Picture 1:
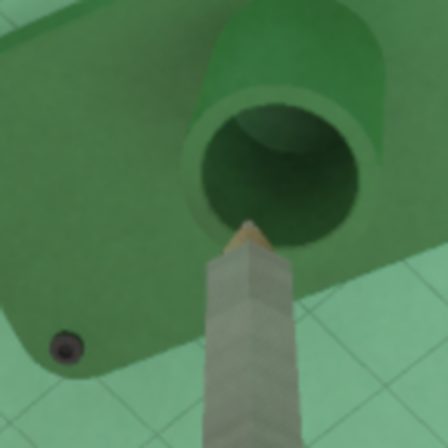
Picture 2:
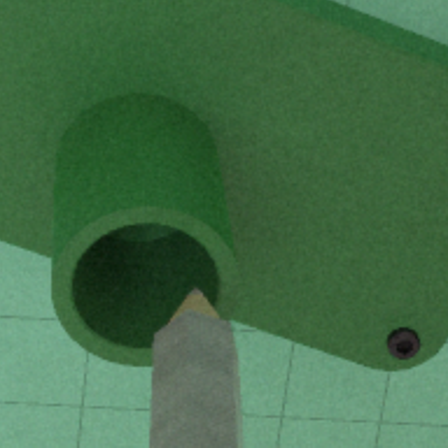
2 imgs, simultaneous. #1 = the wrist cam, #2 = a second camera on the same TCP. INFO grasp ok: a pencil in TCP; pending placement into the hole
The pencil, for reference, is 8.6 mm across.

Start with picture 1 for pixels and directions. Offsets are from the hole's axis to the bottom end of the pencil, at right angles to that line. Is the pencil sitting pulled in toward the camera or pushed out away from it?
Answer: Pushed out away from the camera, 5 mm.
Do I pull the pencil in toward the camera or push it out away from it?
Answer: Pull it in toward the camera, 5 mm.
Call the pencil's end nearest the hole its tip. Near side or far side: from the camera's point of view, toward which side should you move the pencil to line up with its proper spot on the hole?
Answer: Near side
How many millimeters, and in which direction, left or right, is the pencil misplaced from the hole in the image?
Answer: 2 mm, left
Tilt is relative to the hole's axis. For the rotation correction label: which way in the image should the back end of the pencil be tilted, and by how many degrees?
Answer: Left, 6.3°
